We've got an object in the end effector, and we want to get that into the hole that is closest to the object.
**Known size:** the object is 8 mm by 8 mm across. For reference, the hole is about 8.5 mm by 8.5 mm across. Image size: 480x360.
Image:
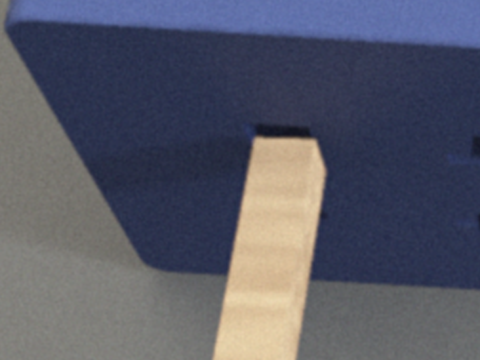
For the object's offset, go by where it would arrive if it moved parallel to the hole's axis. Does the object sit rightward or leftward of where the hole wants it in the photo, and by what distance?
Rightward, 1.6 mm

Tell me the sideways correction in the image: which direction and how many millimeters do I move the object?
Left, 1.6 mm

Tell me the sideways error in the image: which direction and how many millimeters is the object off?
Right, 1.6 mm

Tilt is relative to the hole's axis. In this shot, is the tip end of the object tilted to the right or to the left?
It's tilted to the right.

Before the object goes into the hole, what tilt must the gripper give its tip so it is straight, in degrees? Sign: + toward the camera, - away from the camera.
+6.8°
